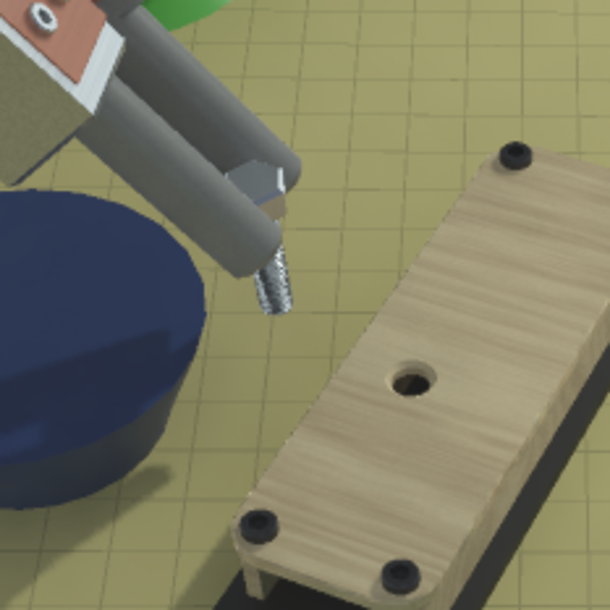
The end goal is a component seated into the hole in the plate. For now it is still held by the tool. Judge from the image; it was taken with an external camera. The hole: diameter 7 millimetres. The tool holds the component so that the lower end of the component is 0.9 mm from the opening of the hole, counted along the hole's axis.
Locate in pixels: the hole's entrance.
[410, 378]
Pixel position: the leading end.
[276, 304]
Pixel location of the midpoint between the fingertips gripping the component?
[273, 222]
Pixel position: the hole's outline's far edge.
[408, 363]
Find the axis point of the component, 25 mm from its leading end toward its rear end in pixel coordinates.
[256, 194]
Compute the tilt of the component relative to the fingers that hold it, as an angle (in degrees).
42 degrees
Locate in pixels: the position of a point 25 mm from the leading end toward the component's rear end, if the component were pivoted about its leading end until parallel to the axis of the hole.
[257, 187]
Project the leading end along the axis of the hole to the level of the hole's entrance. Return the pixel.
[276, 308]
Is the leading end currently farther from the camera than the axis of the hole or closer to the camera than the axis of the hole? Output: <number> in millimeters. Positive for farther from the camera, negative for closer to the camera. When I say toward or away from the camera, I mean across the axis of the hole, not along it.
20.2
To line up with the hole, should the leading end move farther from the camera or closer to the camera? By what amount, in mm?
closer, 20.2 mm
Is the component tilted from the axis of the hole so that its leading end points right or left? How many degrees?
right, 1 degree
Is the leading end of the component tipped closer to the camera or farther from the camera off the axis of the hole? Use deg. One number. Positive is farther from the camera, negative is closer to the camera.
4
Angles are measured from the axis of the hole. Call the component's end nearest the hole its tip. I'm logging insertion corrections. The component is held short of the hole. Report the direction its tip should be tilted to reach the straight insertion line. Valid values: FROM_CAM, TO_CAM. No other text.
TO_CAM
